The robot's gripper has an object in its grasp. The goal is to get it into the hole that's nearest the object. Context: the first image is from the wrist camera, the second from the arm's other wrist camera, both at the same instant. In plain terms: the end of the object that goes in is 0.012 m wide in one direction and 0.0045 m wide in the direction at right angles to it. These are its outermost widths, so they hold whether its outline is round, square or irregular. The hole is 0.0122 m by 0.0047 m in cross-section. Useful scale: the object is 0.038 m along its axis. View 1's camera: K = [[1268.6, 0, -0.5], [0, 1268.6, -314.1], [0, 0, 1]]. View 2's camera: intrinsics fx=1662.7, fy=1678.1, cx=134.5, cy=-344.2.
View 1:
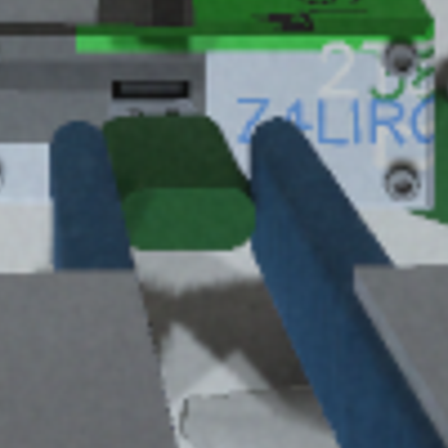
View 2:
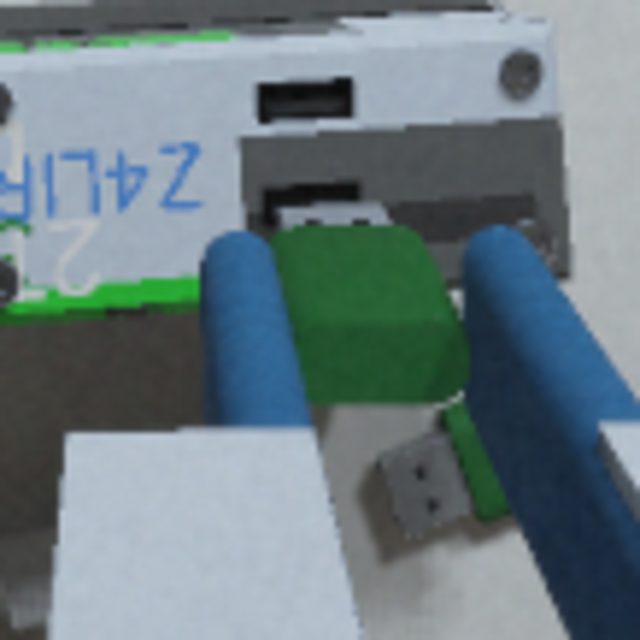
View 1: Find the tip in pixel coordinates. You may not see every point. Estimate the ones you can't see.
(149, 114)

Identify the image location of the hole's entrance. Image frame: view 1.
(151, 94)

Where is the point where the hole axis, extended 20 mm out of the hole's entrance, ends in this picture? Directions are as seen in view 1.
(152, 157)

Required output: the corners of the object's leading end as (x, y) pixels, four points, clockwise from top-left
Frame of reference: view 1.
(109, 100), (189, 98), (189, 128), (109, 130)

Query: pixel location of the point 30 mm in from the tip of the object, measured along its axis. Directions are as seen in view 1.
(177, 193)

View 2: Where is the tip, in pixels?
(331, 224)

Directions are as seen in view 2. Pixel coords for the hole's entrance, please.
(311, 204)

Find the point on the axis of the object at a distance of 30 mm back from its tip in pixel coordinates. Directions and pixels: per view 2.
(368, 329)

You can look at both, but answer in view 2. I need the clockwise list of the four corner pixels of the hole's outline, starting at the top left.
(260, 187), (360, 180), (363, 221), (262, 228)

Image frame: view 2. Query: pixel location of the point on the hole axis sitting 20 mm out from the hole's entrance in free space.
(352, 239)

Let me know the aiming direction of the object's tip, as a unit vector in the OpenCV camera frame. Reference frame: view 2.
[0.00, 0.00, 1.00]

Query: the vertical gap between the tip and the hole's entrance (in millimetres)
8.3 mm

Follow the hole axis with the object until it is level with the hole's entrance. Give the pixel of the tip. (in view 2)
(315, 210)

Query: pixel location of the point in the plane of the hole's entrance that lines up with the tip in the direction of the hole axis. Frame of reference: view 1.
(149, 90)

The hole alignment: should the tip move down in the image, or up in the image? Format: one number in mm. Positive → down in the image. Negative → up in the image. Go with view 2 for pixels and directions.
-0.7

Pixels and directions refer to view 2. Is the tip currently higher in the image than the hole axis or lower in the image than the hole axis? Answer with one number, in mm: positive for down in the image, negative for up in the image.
0.7

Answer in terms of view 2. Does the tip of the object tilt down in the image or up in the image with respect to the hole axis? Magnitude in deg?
up, 8°

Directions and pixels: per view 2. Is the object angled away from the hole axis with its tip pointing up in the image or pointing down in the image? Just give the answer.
up

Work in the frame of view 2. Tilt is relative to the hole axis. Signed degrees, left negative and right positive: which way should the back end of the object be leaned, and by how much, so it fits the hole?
+6°
